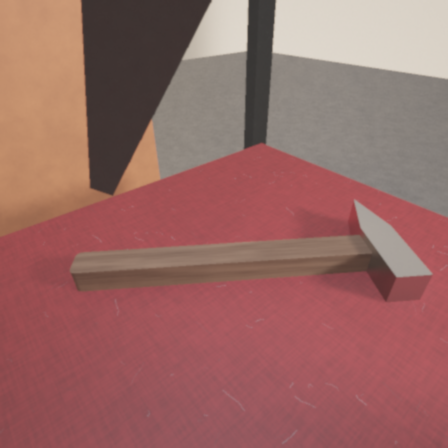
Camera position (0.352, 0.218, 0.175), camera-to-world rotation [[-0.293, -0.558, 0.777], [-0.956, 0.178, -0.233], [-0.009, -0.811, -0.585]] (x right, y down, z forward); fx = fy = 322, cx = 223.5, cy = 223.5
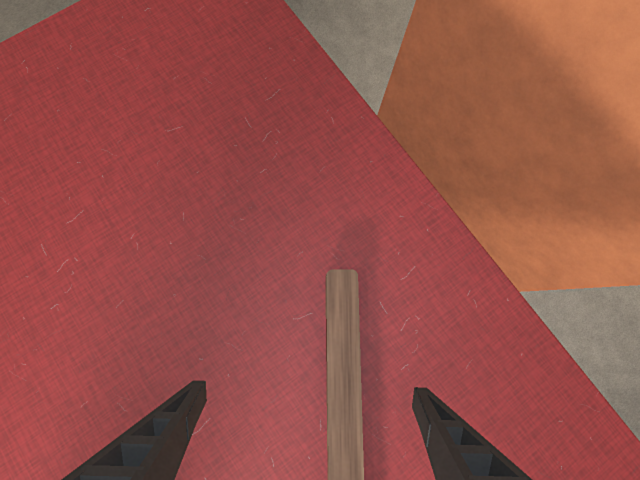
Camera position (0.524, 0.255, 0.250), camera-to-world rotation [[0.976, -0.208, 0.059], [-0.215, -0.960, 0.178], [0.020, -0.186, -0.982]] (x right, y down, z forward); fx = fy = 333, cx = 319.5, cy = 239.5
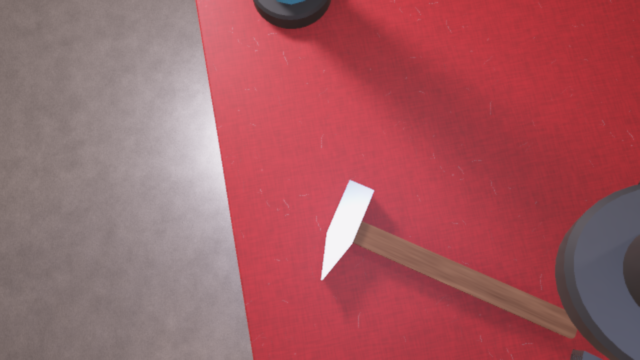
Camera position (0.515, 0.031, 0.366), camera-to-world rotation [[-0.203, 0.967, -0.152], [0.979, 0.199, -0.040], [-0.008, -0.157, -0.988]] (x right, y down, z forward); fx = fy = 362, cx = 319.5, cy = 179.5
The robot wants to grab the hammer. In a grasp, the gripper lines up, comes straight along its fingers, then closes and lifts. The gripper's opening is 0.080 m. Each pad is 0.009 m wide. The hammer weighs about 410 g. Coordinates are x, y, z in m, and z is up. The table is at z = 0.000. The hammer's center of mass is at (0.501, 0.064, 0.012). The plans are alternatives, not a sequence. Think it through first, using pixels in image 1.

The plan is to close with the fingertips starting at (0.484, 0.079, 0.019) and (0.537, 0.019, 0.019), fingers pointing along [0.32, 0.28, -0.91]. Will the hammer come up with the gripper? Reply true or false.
Open fingertips: (360, 265) and (381, 210)
Their height above the table: 0.019 m
Way in: clear.
The fingers overlap it by 0.009 m from their tips.
They meet a corner or a slope.
That's too steep for friction to hold.
Answer: false

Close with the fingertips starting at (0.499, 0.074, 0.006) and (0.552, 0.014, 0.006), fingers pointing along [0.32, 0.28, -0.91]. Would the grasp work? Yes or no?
Open fingertips: (350, 263) and (371, 212)
Their height above the table: 0.006 m
Way in: a finger hits the hammer at (362, 253).
Answer: No
